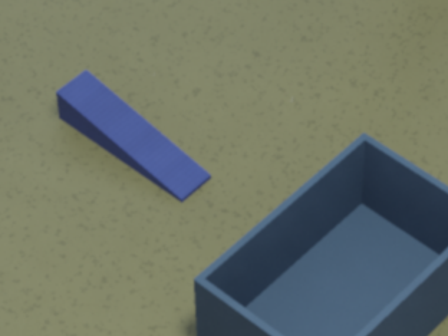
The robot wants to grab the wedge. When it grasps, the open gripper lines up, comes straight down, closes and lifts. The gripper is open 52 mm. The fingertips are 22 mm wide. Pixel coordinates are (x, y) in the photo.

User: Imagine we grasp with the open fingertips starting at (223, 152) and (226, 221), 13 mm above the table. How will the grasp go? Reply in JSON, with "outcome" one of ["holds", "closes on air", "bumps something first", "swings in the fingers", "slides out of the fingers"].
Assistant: {"outcome": "closes on air"}
